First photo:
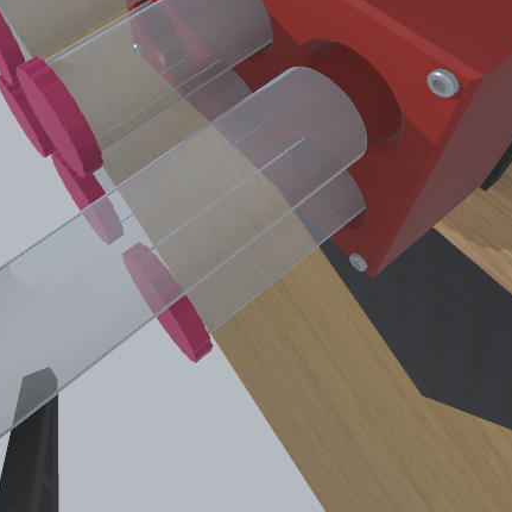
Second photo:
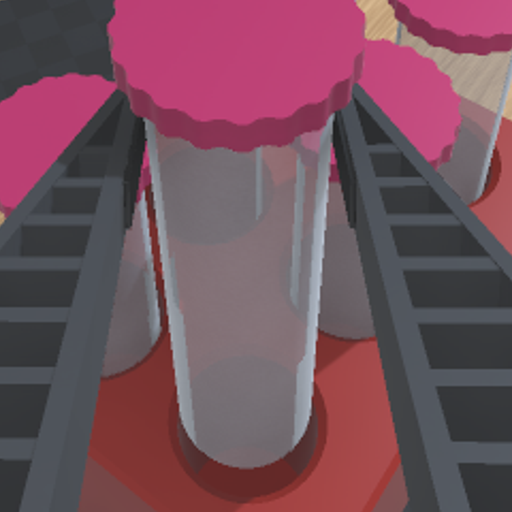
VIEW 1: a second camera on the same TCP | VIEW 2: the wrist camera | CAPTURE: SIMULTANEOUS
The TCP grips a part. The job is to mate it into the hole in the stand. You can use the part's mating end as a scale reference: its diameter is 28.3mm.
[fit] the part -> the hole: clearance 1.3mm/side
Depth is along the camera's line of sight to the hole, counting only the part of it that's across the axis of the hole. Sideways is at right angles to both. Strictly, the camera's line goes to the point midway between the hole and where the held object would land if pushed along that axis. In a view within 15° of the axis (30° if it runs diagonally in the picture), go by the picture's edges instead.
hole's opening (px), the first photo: [344, 97]
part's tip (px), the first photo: [324, 112]
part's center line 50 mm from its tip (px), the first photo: [170, 223]
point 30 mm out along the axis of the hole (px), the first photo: [257, 159]
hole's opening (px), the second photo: [247, 418]
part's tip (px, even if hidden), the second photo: [244, 401]
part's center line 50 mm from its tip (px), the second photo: [242, 279]
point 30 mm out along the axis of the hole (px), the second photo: [247, 352]
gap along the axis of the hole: 6.7 mm
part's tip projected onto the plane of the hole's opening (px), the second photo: [244, 415]
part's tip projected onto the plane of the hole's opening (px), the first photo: [342, 98]
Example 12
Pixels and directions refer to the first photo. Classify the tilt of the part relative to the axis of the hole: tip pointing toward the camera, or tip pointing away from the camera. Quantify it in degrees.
0°
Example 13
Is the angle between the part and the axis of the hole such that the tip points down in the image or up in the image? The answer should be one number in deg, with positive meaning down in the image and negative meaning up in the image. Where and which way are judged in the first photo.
0
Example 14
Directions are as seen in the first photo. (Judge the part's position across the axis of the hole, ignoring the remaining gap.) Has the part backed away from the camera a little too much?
Yes
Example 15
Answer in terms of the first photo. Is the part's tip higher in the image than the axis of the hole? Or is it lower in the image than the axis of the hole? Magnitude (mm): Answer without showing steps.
lower, 0.1 mm
